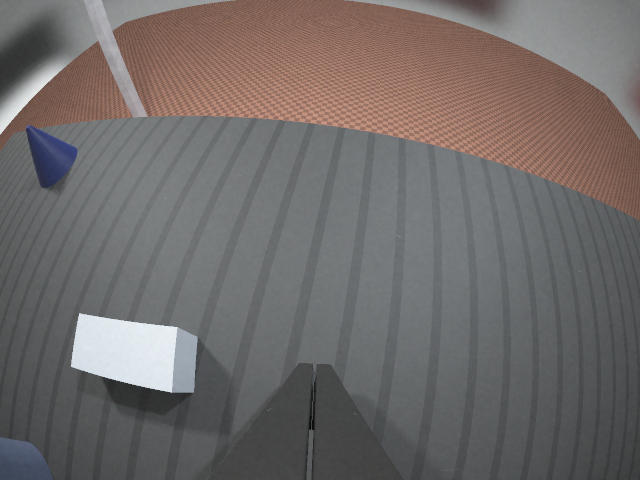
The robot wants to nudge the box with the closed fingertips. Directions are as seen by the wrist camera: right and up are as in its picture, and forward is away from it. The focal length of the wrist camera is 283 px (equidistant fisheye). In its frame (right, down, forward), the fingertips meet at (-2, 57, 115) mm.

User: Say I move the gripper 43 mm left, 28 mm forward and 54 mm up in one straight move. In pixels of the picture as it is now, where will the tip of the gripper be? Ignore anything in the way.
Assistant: (233, 245)

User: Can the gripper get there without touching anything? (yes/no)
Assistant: yes
